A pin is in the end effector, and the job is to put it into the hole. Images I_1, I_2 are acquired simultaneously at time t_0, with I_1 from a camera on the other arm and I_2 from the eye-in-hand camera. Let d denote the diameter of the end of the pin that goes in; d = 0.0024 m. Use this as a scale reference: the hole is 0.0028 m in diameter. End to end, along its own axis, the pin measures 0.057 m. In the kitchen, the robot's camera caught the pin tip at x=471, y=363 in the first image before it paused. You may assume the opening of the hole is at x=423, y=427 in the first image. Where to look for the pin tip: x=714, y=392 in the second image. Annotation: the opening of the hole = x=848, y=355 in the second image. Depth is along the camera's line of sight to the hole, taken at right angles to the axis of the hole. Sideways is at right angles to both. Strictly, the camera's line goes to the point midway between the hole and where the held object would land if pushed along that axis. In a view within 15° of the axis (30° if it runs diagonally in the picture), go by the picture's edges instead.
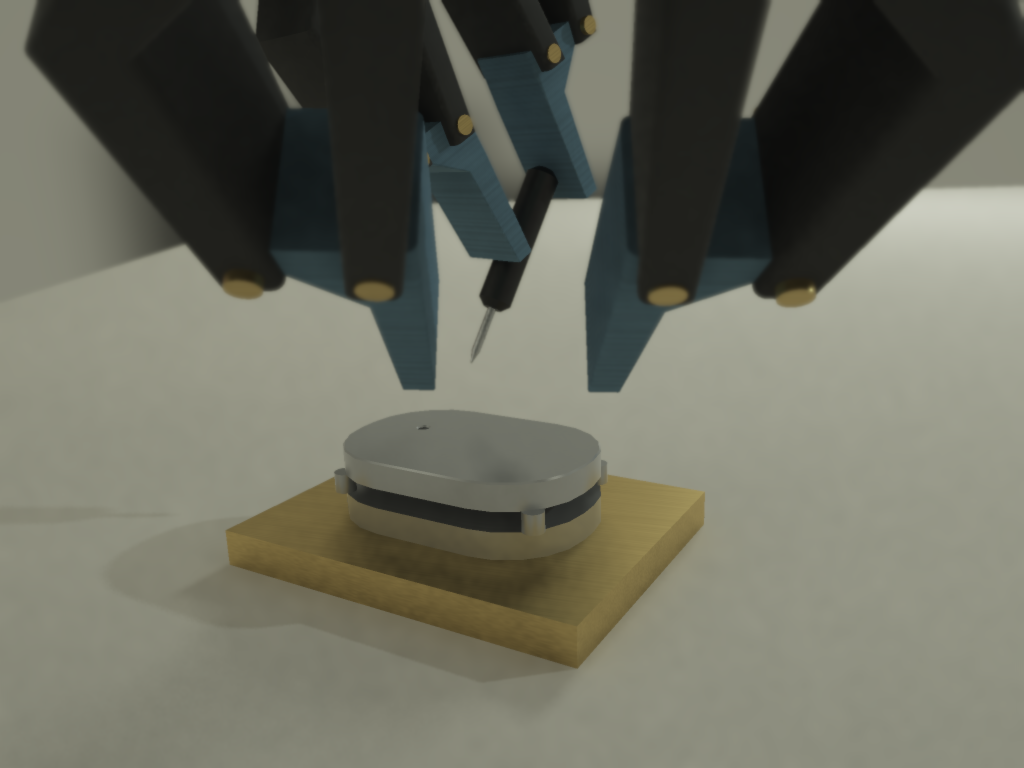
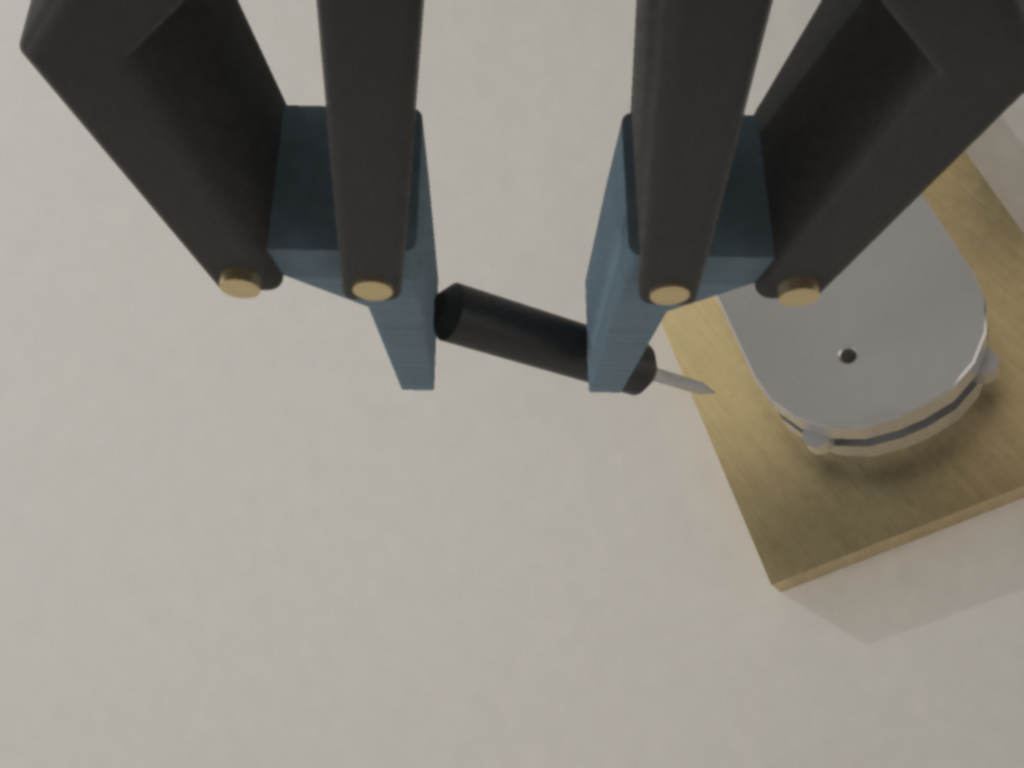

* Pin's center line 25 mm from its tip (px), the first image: x=504, y=276
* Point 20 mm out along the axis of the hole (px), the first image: x=418, y=348
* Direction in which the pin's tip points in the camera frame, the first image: [-0.35, 0.93, -0.09]
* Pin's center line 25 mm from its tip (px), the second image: x=604, y=359
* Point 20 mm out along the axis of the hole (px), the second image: x=829, y=309
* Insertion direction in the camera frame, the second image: [0.46, 0.35, 0.82]
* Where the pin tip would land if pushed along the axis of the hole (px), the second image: x=730, y=412
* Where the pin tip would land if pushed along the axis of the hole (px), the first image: x=472, y=402
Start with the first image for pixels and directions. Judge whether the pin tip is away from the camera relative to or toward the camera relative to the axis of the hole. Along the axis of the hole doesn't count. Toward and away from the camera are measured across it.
Away
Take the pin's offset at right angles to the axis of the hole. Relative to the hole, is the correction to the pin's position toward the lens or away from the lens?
Toward the lens
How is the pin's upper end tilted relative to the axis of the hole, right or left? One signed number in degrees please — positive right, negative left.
+24
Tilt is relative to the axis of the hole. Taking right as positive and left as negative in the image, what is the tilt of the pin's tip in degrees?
-24°
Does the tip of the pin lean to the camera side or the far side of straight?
It leans to the camera side, by 19°.
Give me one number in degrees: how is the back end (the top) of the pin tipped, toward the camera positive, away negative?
-19°
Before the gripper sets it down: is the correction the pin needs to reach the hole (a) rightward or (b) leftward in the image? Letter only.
b
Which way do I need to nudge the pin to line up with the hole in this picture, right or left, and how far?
Left, 13.0 mm
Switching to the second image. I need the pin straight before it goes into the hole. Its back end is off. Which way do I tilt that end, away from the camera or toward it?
Toward the camera.
